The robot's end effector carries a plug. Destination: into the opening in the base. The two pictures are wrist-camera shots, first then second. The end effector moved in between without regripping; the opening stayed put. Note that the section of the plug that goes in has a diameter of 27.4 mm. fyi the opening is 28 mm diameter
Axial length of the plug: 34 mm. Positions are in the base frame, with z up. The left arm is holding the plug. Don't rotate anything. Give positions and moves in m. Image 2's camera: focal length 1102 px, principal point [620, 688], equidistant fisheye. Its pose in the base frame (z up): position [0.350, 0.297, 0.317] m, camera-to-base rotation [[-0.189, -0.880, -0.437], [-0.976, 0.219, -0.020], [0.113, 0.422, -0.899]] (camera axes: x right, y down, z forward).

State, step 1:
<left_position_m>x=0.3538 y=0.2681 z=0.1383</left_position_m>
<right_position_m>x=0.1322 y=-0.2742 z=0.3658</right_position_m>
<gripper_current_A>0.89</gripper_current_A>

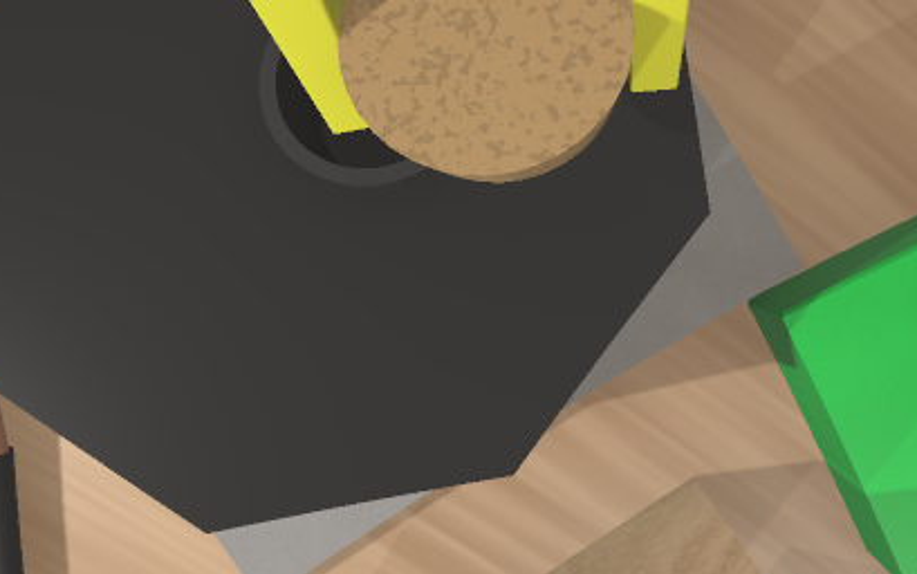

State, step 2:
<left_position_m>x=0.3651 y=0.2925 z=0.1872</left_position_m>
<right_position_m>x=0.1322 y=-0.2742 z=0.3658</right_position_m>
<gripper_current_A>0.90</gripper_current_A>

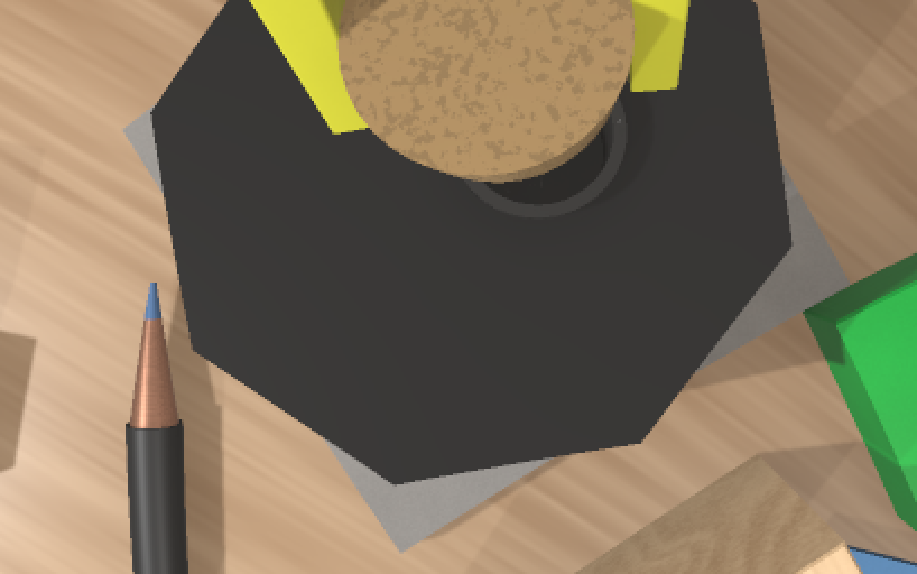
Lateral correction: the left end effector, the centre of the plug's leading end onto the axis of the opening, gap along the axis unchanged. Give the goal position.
x=0.3682 y=0.2885 z=0.1871
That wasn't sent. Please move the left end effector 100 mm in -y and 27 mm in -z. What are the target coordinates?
x=0.3651 y=0.1925 z=0.1602
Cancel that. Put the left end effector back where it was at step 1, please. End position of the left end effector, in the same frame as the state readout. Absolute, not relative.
x=0.3538 y=0.2681 z=0.1383
